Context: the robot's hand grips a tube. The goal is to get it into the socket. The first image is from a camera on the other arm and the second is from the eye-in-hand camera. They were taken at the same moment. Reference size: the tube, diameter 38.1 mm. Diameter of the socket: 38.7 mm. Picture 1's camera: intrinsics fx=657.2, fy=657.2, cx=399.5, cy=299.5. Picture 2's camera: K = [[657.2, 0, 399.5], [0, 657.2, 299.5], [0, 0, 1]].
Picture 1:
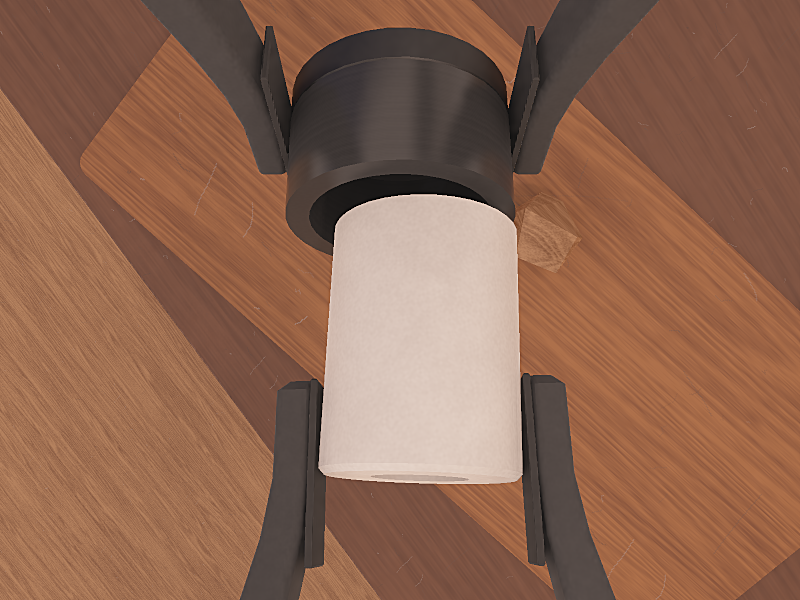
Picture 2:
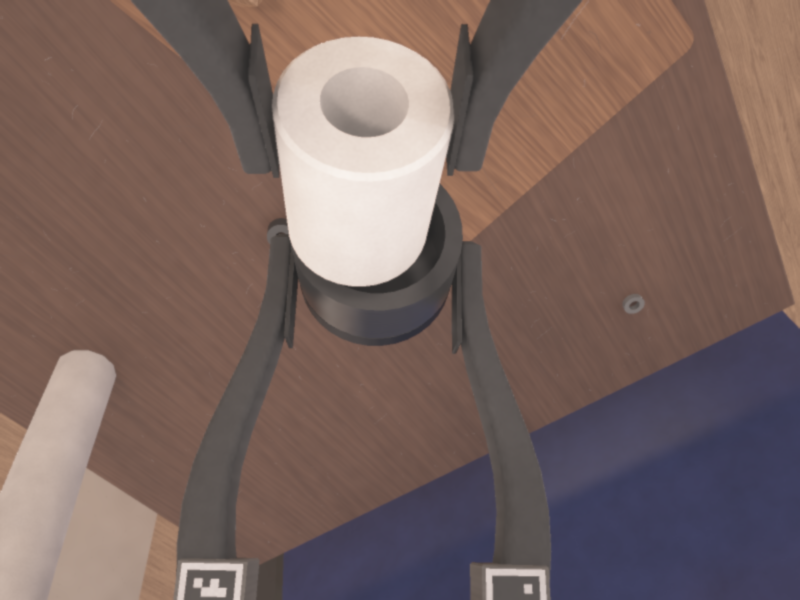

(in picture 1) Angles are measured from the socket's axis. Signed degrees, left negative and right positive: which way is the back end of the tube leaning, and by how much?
-2°
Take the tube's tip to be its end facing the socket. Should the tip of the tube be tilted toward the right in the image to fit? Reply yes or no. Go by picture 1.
no
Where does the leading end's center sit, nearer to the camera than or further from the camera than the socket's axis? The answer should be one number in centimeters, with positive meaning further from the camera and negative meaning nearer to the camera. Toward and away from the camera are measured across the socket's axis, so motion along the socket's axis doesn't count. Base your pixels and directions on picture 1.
0.0
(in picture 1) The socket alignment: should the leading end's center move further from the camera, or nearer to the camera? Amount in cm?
0.0 cm
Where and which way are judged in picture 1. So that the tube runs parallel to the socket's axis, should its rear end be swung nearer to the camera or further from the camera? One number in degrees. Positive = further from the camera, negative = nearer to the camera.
-2
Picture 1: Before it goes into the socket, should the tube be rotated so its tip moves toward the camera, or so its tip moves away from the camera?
It should be rotated so its tip moves away from the camera.
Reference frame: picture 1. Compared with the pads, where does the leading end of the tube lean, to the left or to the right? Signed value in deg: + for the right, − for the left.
3
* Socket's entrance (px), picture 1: (400, 221)
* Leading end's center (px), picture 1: (425, 236)
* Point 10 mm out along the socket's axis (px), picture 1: (400, 264)
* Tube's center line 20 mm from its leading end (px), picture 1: (423, 327)
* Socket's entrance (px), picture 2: (377, 230)
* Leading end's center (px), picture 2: (358, 223)
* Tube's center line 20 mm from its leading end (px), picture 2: (360, 182)
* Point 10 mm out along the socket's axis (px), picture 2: (377, 212)
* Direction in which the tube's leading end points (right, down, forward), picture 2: [-0.08, 0.41, 0.91]
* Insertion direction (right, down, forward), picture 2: [-0.05, 0.39, 0.92]
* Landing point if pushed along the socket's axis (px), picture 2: (358, 230)
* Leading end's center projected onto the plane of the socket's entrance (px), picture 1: (424, 220)
